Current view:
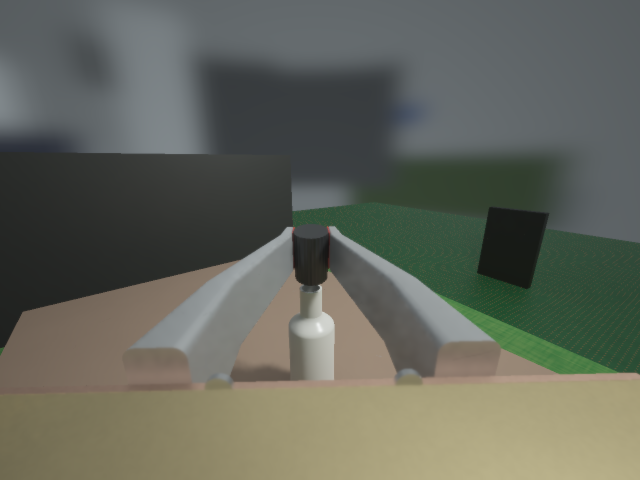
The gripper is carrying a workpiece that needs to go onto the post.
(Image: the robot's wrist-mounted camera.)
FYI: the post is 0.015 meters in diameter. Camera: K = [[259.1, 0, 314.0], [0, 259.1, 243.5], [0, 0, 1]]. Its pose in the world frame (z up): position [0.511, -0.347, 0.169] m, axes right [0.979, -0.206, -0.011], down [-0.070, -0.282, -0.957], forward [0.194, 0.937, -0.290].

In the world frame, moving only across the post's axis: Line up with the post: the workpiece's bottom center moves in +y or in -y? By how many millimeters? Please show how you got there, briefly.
Move right ≈ -0.5 mm, along [0.98, -0.19, 0.00]
Move away from the camera ≈ 5.5 mm, along [0.19, 0.98, 0.00]
y: -0.5 × -0.19 + 5.5 × 0.98 = 5.5 mm
Answer: +y, 5.5 mm
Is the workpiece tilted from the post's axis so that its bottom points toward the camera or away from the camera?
Away
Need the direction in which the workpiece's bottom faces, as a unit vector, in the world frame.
[0.03, 0.18, -0.98]
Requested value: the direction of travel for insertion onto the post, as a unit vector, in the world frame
[0.00, 0.00, -1.00]
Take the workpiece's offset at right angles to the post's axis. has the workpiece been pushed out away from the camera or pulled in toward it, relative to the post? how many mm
pulled in toward the camera, 5.5 mm
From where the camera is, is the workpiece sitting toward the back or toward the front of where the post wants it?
front
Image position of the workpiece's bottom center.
(311, 276)
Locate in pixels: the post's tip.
(310, 287)
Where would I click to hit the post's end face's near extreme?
(310, 293)
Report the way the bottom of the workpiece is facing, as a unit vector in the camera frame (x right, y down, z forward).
[0.00, 0.89, 0.46]
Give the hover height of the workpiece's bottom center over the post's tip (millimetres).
10.7 mm
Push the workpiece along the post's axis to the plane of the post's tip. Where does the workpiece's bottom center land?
(311, 291)
